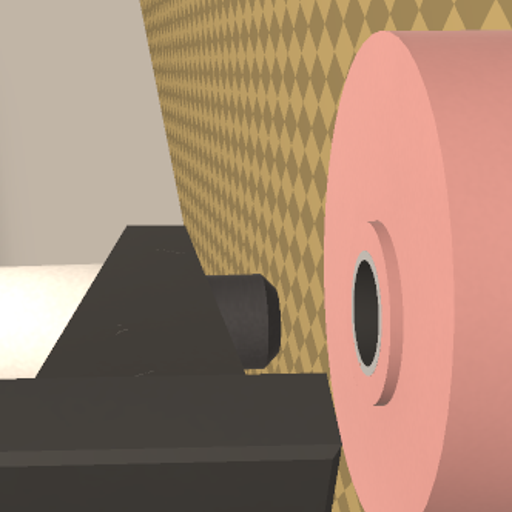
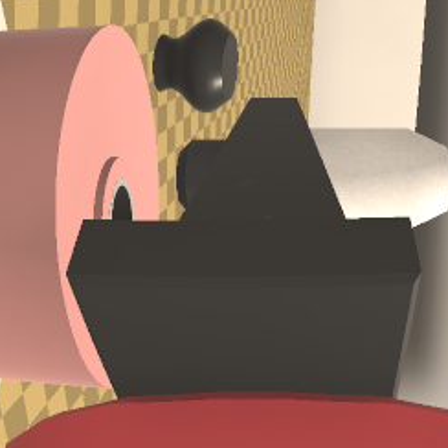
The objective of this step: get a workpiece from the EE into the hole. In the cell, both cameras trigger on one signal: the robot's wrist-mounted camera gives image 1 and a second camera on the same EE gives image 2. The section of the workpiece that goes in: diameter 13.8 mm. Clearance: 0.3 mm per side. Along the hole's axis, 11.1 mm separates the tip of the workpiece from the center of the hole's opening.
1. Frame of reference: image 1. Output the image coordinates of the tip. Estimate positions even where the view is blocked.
(276, 320)

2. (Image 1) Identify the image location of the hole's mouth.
(365, 313)

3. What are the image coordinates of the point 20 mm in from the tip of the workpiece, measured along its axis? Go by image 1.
(138, 325)

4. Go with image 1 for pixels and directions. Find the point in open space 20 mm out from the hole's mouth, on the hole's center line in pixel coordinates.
(218, 316)

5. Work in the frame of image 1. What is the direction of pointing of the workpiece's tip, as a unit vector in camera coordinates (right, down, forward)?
[1.00, -0.03, 0.07]

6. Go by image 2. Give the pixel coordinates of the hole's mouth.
(122, 224)

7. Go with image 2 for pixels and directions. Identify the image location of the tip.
(181, 177)

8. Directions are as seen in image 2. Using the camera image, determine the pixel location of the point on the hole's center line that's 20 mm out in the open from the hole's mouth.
(230, 225)

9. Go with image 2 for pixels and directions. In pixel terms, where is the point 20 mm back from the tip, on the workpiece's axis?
(291, 178)

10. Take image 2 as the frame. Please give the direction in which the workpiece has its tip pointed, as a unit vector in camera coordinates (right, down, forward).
[-1.00, -0.01, -0.01]

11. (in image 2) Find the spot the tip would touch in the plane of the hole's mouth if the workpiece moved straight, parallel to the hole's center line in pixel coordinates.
(122, 177)

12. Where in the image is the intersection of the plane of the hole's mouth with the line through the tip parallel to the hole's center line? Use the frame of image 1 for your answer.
(351, 318)

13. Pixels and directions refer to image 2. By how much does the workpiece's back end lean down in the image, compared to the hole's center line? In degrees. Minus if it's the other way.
+1

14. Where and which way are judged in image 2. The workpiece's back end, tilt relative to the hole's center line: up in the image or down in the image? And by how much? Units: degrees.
1° down

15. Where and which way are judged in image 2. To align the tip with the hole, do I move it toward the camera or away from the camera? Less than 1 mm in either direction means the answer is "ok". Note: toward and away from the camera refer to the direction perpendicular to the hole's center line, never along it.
ok

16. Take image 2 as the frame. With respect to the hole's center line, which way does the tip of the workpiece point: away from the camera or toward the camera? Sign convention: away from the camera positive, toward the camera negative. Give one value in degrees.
+1

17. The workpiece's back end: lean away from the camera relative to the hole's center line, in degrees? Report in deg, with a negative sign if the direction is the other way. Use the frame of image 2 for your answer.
-1

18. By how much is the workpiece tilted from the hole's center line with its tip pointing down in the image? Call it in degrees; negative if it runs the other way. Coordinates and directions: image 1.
-1
